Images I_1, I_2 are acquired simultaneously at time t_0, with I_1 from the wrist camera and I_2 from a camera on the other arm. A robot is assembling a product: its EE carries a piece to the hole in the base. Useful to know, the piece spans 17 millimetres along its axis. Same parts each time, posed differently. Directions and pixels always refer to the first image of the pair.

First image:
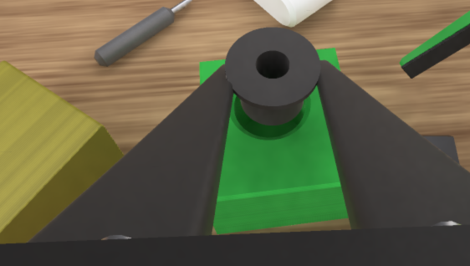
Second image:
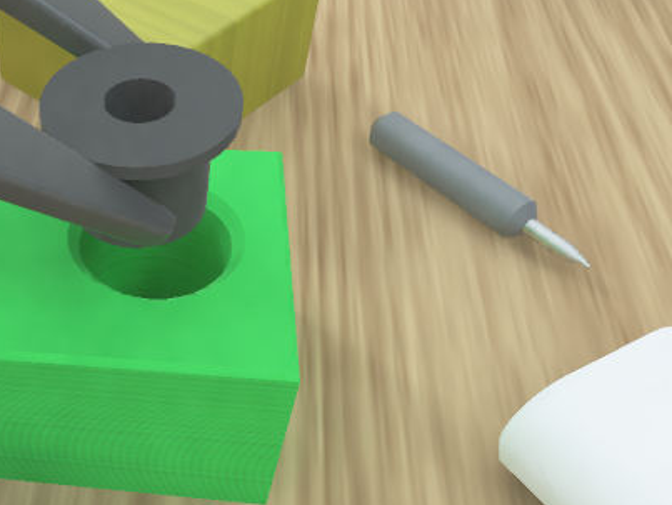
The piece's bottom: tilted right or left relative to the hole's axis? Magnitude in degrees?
2° left

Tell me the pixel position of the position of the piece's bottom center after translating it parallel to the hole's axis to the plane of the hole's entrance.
(272, 109)

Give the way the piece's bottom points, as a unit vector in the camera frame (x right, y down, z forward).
[-0.02, 0.56, 0.83]

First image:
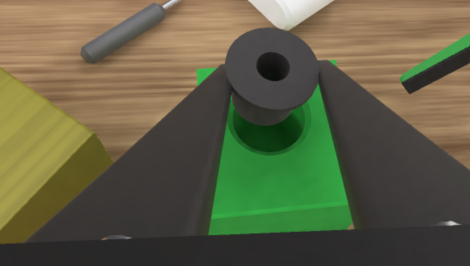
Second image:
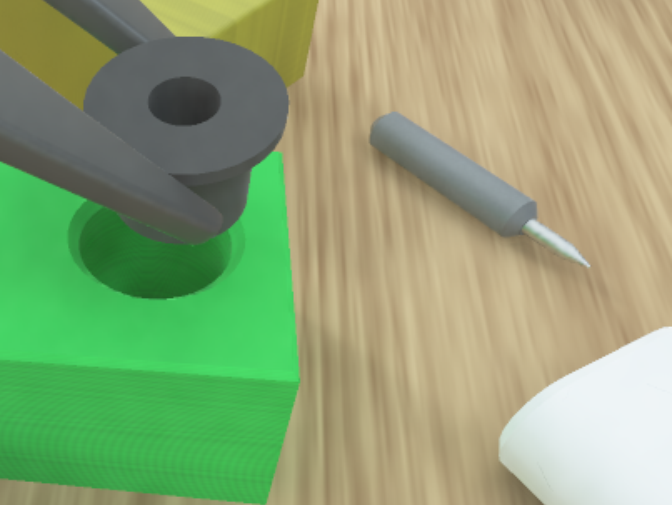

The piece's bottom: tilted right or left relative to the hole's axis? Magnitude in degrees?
7° left

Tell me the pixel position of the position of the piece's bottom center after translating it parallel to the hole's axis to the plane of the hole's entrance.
(262, 107)

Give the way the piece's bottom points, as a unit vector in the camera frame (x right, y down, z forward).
[-0.18, 0.52, 0.83]

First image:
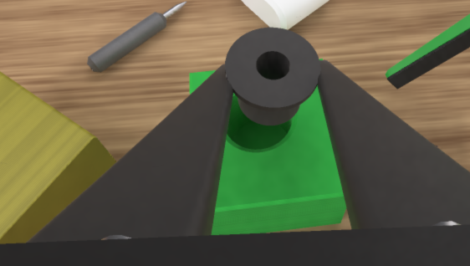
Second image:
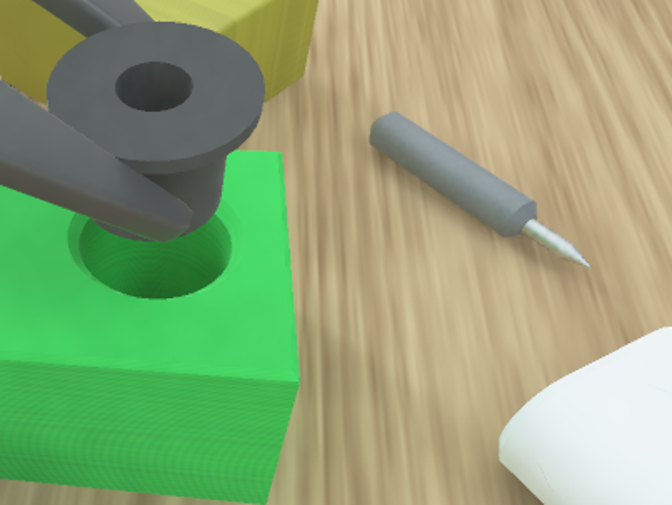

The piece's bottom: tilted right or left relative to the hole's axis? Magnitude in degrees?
5° left

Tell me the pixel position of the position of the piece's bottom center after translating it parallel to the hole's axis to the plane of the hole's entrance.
(270, 115)

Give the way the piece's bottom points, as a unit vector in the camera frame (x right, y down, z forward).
[-0.07, 0.54, 0.84]
